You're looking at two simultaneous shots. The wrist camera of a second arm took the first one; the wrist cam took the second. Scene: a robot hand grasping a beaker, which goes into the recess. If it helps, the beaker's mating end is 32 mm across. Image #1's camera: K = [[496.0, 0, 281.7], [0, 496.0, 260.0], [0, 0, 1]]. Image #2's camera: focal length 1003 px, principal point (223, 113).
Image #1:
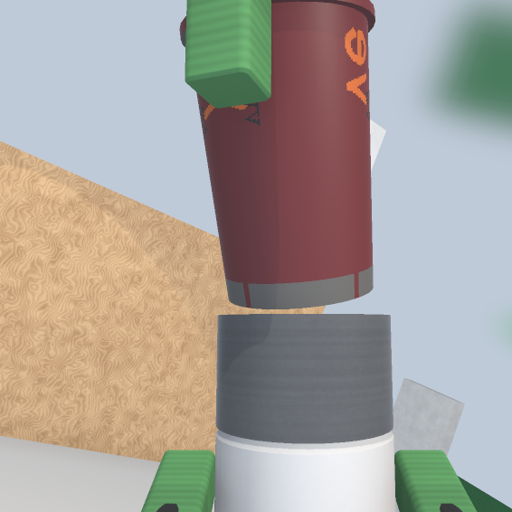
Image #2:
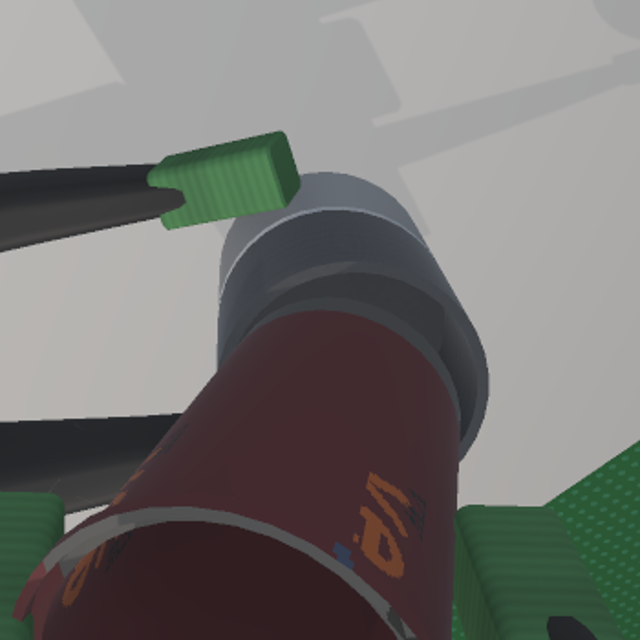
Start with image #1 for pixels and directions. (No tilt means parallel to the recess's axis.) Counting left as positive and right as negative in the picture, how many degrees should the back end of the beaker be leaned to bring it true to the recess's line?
-5°
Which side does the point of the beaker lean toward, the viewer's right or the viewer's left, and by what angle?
The viewer's right, 5°
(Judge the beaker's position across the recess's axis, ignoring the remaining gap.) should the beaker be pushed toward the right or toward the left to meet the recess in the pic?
toward the right
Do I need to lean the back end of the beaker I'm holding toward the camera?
No.
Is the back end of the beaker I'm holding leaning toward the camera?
Yes.
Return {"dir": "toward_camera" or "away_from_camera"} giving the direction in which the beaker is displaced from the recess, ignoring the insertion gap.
{"dir": "toward_camera"}
